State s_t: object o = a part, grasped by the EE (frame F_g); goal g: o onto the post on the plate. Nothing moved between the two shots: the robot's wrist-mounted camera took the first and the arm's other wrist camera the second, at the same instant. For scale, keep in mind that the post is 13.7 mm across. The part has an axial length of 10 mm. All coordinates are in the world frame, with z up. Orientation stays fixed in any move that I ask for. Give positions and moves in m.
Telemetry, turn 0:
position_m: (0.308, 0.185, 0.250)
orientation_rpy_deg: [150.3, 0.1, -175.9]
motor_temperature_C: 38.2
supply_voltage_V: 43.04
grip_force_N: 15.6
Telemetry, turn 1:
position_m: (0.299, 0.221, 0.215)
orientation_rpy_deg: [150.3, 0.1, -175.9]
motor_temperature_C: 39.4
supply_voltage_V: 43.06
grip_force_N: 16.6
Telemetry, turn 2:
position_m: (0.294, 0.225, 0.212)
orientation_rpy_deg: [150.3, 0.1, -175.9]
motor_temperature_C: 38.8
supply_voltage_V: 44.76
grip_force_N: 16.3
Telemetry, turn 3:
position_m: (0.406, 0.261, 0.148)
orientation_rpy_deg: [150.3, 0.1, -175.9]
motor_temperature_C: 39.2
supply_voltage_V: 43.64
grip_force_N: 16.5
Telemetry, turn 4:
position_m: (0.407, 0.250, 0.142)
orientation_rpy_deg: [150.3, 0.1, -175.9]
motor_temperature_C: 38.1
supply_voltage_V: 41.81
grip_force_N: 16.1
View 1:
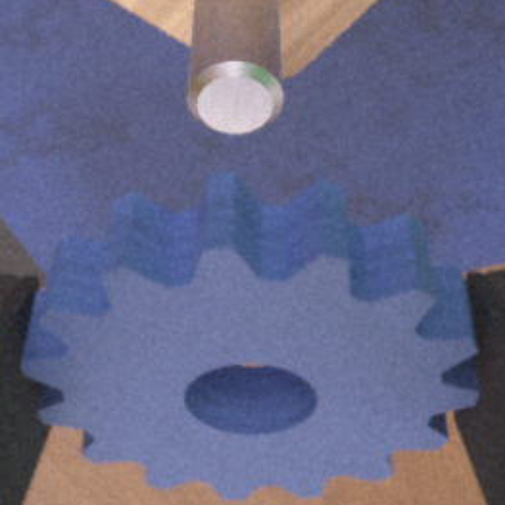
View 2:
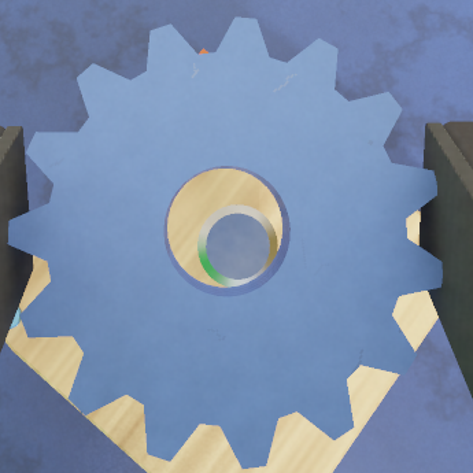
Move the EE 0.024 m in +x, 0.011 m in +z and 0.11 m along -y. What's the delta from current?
(0.024, -0.110, 0.011)
